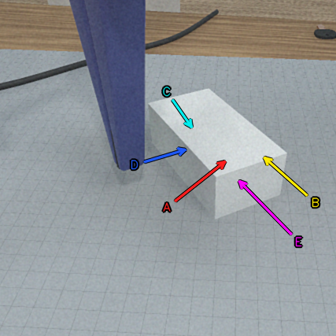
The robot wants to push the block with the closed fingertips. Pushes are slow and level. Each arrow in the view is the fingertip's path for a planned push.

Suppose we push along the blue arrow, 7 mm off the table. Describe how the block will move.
It slides, and turns clockwise by about 15° (seen from above).
